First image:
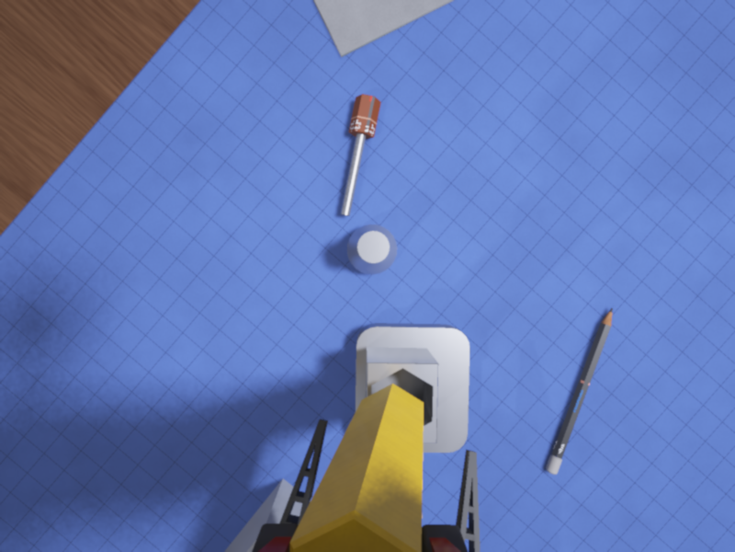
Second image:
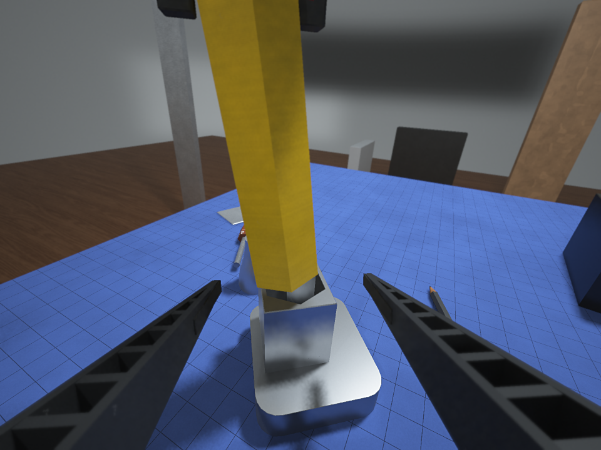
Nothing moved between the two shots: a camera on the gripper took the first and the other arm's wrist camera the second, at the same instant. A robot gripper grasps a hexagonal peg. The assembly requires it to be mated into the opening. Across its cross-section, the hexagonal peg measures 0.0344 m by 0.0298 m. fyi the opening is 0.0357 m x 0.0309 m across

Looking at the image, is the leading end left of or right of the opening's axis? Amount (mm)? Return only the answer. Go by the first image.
6.4 mm left
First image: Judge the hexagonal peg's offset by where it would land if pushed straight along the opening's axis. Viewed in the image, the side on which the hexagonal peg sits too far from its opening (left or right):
Left
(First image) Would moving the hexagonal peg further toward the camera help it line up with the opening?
Yes
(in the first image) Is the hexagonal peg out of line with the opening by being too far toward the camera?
No
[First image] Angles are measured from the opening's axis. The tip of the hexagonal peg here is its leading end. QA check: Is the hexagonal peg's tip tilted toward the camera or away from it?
The tip is tilted 3° away from the camera.
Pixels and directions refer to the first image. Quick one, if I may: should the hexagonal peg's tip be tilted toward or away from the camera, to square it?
Toward
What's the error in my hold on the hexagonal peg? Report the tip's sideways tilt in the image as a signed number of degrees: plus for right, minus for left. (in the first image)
7°
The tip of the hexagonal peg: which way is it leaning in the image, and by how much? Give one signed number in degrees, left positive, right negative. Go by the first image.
-7°
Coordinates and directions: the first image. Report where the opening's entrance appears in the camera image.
(402, 403)
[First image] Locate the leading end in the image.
(392, 418)
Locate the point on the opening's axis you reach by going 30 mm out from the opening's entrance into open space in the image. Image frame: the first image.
(407, 423)
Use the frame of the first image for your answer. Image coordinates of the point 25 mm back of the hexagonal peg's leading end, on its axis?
(388, 436)
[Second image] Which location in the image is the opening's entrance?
(293, 281)
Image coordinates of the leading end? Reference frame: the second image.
(285, 272)
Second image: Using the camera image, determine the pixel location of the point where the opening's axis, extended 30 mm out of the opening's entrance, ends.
(295, 232)
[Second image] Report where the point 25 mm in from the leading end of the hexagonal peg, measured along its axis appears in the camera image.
(279, 229)
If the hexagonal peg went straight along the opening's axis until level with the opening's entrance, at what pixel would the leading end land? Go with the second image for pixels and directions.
(284, 287)
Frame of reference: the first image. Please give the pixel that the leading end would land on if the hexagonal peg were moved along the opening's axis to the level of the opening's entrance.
(391, 411)
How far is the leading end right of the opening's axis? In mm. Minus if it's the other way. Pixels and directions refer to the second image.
-4.5
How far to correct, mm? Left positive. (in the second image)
-4.5 mm
